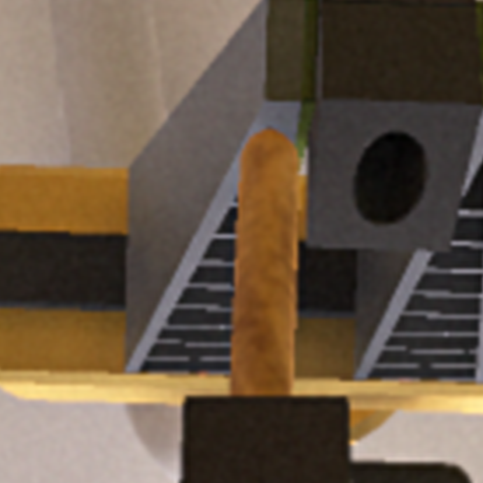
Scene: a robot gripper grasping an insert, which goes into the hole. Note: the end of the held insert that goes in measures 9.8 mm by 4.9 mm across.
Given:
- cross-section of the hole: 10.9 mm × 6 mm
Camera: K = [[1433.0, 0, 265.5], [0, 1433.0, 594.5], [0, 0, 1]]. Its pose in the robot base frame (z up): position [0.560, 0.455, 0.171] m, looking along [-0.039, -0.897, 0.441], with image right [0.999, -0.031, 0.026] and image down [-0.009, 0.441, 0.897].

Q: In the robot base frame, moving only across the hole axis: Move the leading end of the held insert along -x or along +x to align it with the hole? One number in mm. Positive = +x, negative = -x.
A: 9.9
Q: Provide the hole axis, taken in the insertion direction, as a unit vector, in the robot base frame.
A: [0.00, -0.79, -0.62]
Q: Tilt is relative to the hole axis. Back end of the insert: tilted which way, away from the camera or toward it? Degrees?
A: Away from the camera, 7°
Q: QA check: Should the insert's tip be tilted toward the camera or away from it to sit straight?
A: The tip should be tilted 7° away from the camera.
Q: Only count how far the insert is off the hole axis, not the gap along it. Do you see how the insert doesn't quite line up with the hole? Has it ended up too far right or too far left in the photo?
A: It's ended up too far left.
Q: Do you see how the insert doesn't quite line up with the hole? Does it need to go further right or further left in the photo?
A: It needs to go further right.
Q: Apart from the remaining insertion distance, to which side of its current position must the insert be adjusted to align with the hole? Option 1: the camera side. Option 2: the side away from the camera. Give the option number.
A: 2
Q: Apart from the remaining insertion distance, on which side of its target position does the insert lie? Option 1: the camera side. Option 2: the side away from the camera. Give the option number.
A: 1
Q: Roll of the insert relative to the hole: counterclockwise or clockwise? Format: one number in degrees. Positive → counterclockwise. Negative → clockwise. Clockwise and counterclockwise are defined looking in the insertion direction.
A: 2
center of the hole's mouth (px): [389, 180]
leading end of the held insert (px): [269, 161]
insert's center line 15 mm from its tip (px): [263, 324]
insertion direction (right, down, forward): [0.01, -0.90, 0.44]
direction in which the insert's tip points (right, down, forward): [0.03, -0.95, 0.32]
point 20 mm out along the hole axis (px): [397, 380]
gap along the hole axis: 1.1 mm
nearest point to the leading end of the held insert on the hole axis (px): [389, 190]
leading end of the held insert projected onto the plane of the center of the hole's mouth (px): [269, 150]
